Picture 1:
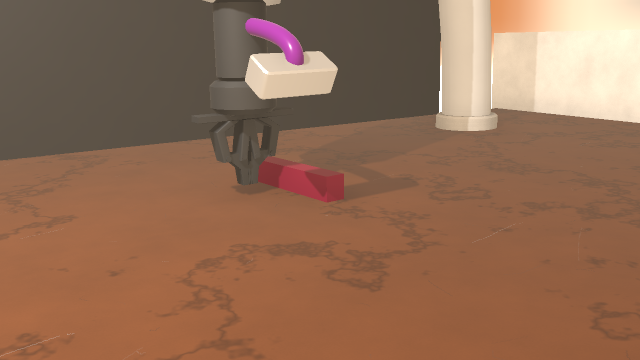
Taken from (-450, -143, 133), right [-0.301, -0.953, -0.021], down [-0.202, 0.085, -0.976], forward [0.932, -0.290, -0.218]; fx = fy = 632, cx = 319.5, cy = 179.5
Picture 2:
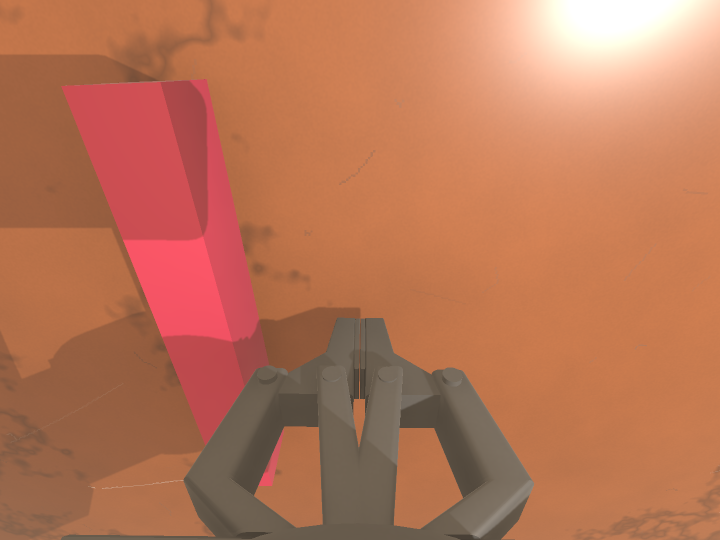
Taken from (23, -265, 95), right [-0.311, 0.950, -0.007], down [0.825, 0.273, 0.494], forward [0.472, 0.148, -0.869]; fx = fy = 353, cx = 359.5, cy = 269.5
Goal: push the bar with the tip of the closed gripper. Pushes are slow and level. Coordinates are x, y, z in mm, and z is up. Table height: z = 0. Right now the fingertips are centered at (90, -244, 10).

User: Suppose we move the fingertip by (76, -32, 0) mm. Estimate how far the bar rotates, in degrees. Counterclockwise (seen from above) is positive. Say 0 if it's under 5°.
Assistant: -20
